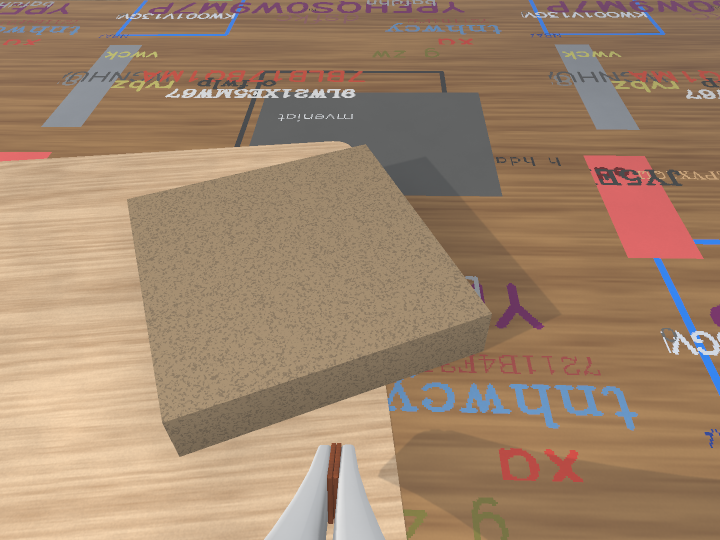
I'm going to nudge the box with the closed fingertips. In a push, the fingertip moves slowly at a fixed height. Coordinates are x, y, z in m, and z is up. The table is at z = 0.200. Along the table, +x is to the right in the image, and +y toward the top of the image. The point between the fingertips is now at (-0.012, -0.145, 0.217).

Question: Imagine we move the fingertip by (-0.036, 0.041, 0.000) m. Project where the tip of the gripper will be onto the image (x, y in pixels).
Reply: (241, 358)

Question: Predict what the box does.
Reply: It slides, and turns clockwise by about 10° (seen from above).

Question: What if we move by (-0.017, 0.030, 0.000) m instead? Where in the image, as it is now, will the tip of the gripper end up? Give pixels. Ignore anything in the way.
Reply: (291, 381)

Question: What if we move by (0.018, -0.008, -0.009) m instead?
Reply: (395, 501)

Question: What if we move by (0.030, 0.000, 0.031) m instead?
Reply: (442, 410)

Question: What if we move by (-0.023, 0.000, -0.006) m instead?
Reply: (266, 473)
